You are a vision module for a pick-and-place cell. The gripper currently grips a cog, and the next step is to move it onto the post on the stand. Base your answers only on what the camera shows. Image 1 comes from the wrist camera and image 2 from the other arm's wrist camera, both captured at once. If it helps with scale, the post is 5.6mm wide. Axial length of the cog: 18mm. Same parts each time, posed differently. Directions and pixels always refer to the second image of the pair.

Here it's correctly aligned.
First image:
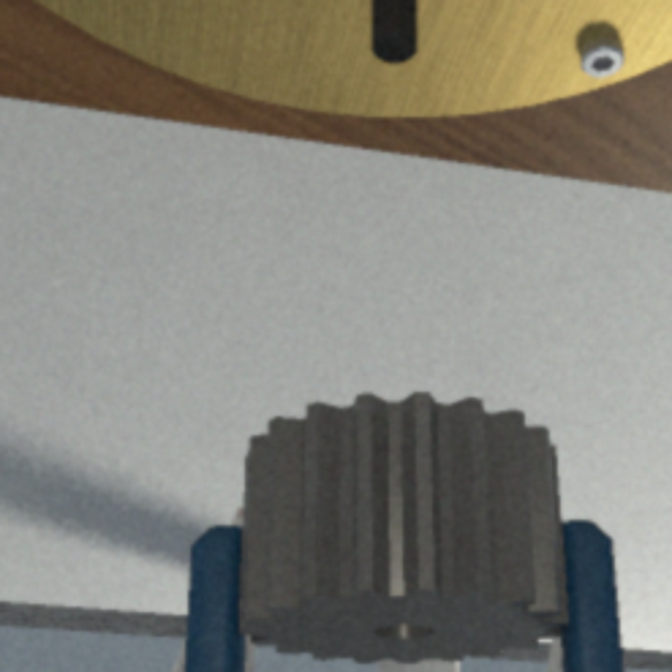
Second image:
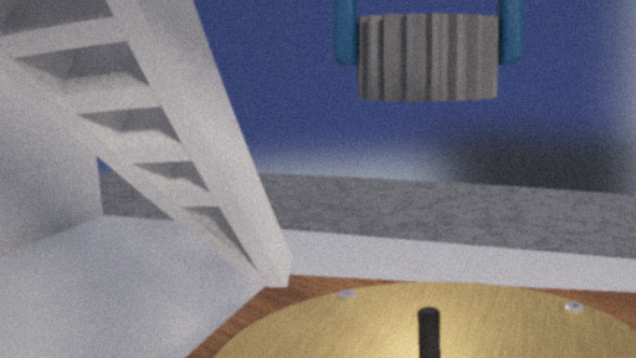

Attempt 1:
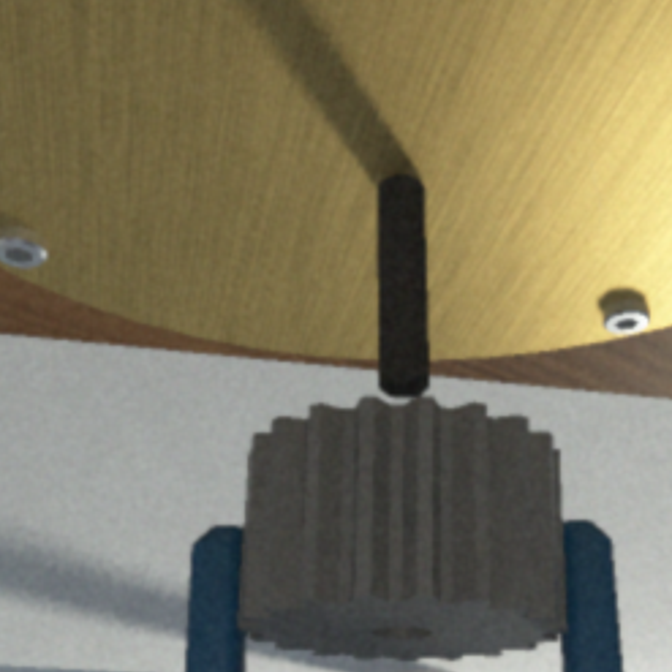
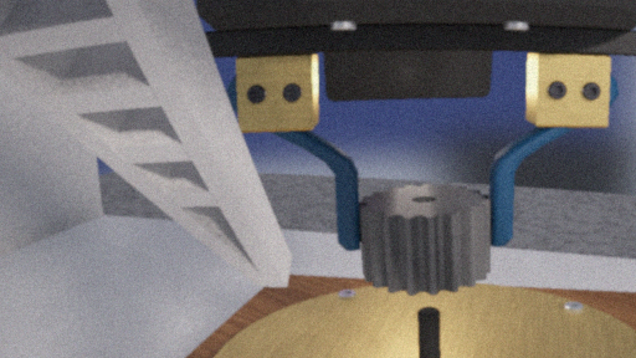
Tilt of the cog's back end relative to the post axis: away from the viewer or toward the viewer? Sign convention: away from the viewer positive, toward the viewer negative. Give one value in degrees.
-2
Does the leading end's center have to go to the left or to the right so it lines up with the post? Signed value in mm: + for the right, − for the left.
0
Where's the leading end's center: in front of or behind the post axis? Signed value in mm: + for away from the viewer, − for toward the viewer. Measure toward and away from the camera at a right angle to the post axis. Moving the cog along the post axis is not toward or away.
+3
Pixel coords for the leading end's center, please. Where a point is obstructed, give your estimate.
[426, 270]

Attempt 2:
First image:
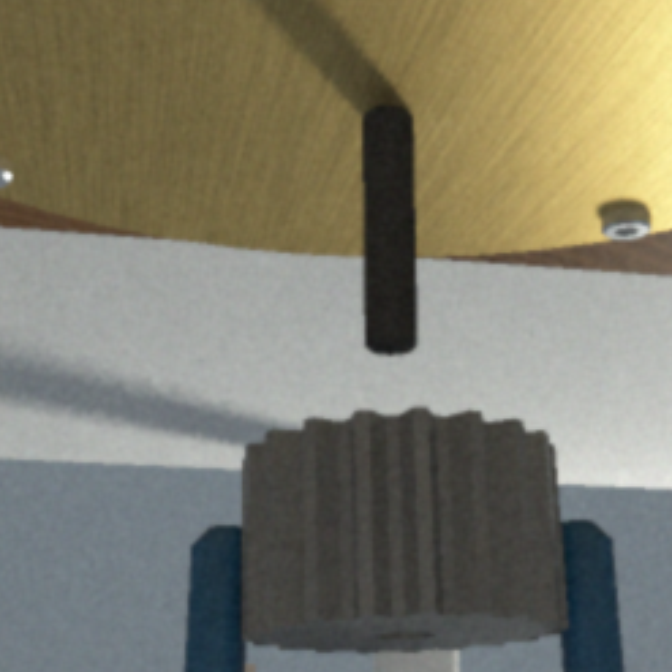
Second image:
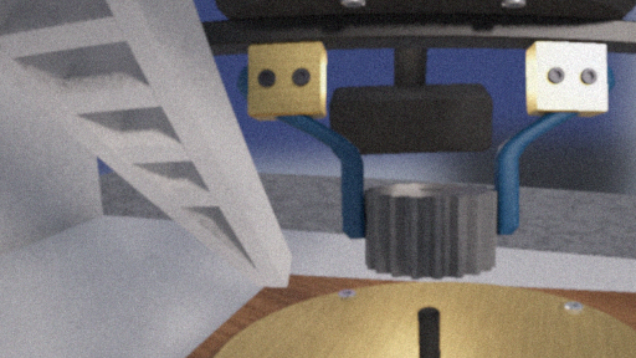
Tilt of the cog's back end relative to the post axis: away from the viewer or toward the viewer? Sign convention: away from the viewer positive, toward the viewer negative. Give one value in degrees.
+6
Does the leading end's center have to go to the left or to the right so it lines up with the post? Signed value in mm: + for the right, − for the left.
-1
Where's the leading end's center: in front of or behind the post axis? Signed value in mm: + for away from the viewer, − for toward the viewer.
+1
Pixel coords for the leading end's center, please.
[430, 264]

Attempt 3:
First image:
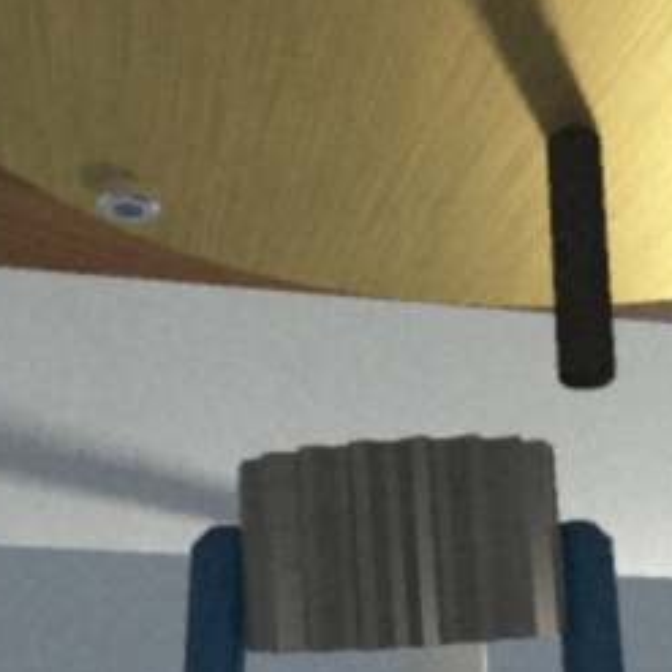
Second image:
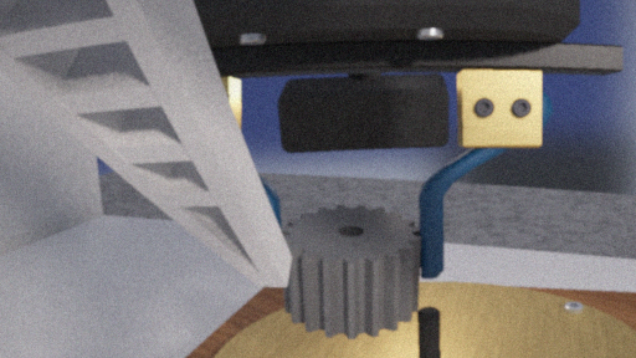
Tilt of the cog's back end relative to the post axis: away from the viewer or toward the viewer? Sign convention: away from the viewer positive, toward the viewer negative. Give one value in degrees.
-8
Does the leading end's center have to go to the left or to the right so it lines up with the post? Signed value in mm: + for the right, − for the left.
+18
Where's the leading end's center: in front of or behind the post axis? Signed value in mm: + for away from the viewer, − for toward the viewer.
-7
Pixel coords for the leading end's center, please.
[351, 302]

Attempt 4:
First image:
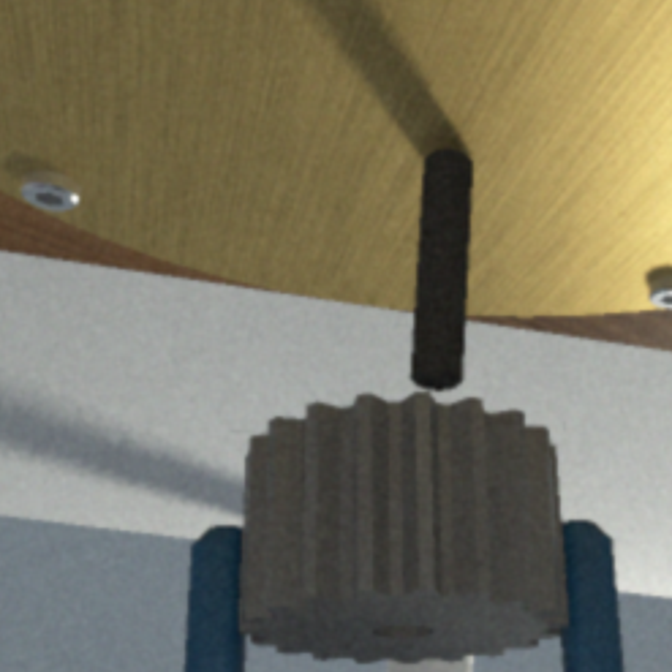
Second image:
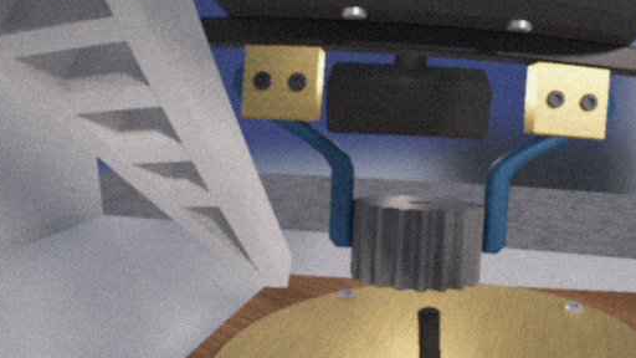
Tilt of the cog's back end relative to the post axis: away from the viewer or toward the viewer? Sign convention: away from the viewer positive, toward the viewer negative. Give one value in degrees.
+7
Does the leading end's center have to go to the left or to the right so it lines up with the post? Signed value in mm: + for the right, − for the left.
+3
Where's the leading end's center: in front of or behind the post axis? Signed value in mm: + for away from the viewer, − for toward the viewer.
+1
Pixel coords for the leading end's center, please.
[414, 276]

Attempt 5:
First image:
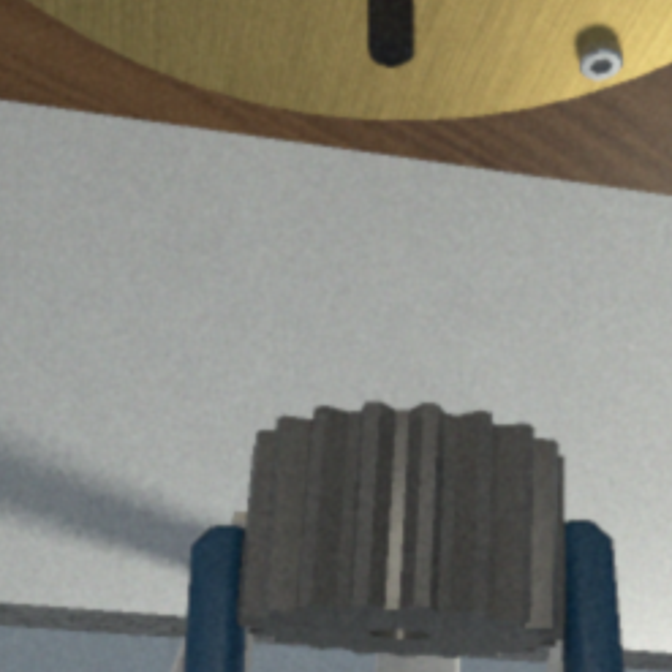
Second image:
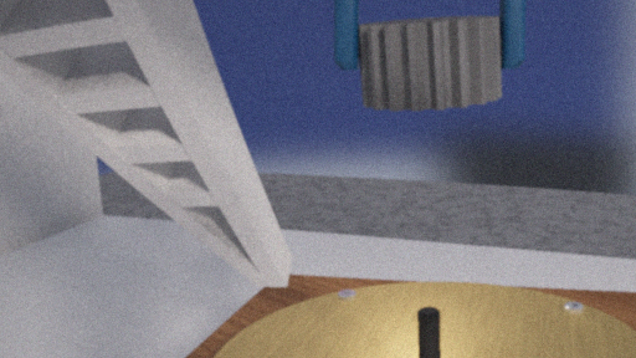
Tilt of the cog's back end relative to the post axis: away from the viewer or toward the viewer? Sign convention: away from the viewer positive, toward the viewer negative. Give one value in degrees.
-4
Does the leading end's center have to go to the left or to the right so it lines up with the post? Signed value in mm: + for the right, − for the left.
-1
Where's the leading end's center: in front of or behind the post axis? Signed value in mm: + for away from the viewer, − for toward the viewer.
0
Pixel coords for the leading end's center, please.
[432, 99]
